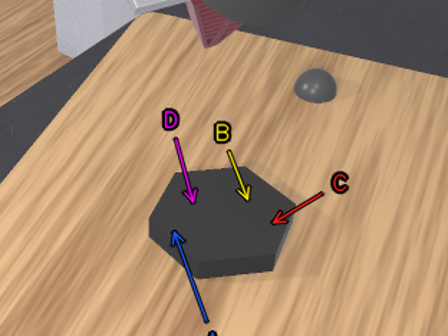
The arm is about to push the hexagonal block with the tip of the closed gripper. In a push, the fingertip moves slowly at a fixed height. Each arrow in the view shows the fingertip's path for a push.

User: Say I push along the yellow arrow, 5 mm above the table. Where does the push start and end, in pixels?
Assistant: From (228, 151) to (247, 199)

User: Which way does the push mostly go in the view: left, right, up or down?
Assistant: down

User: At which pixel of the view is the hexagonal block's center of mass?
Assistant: (222, 220)

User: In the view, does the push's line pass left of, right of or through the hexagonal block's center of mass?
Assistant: Right of it

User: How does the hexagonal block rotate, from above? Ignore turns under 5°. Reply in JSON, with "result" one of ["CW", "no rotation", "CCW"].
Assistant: {"result": "CW"}
